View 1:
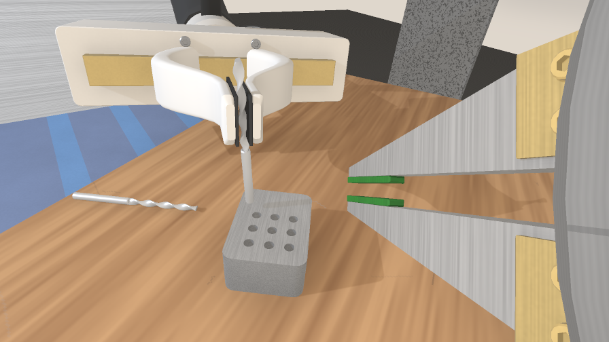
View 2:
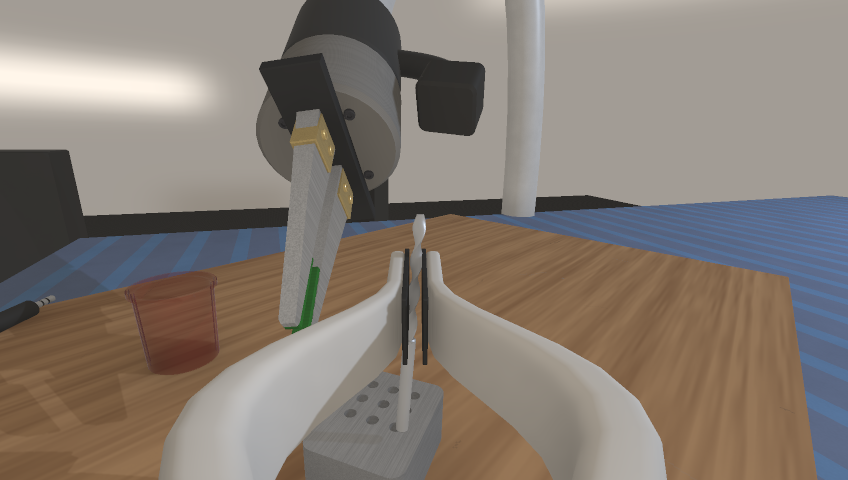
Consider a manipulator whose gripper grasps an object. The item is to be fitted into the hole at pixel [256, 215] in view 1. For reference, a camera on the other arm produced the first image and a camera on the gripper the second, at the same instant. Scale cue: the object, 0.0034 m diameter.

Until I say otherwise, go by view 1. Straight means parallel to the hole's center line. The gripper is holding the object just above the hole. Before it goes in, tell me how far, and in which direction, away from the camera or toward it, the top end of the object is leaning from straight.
6.2 degrees, toward the camera
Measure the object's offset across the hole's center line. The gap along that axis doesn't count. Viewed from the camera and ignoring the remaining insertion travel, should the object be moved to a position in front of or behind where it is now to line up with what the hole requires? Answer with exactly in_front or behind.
in_front
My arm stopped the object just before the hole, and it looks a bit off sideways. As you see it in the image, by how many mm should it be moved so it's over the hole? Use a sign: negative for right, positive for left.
-3 mm
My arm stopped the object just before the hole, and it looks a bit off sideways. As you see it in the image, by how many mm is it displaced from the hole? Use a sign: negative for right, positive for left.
+3 mm
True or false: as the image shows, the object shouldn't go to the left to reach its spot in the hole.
True
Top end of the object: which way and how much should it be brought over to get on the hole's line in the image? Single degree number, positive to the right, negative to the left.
2.6°
